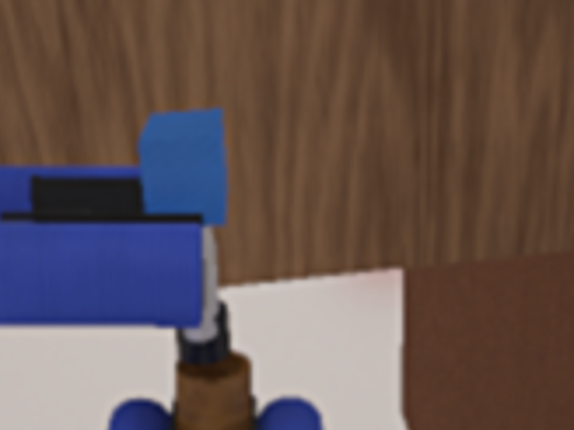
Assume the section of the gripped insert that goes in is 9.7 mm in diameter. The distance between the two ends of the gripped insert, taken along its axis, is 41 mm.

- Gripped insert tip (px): [204, 353]
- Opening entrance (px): [212, 364]
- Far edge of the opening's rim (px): [212, 351]
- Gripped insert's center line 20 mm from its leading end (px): [194, 246]
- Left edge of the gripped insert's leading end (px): [178, 355]
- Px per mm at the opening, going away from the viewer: 2.5
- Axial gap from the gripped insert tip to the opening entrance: 2.2 mm
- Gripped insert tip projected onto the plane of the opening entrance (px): [204, 364]
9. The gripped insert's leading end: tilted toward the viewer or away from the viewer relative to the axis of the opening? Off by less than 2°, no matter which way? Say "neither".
neither
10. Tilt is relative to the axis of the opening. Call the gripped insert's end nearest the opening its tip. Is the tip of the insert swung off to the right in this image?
Yes.
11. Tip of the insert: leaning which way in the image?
Right
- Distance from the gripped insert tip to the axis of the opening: 1.4 mm
